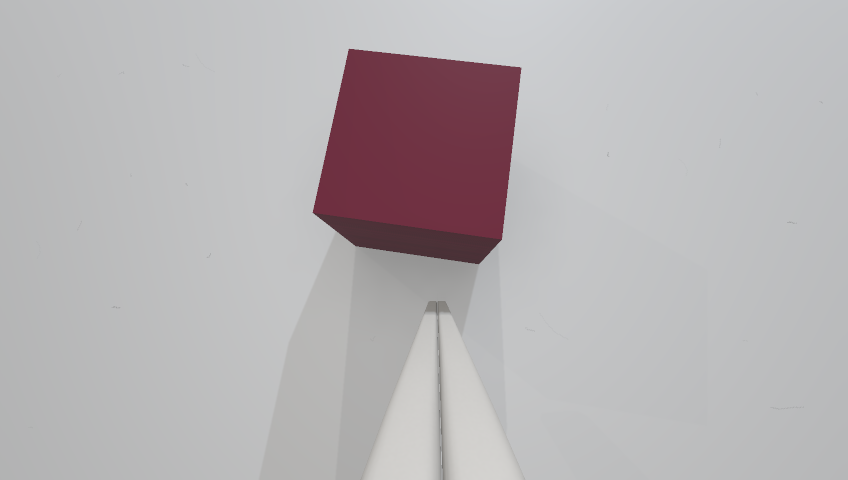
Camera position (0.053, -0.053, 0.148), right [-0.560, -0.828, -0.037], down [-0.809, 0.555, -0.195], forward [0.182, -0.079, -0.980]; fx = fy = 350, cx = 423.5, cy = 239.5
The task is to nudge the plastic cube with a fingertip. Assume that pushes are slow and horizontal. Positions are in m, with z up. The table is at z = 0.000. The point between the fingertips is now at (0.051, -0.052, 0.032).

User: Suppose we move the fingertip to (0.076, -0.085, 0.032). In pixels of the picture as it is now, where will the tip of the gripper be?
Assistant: (477, 199)

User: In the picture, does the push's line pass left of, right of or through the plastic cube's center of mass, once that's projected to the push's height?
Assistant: Right of it

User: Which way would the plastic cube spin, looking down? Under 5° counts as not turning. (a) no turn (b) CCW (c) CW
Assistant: b

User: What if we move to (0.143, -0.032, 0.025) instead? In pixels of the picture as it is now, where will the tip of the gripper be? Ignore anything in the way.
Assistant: (260, 141)

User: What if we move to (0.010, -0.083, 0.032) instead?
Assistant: (596, 371)
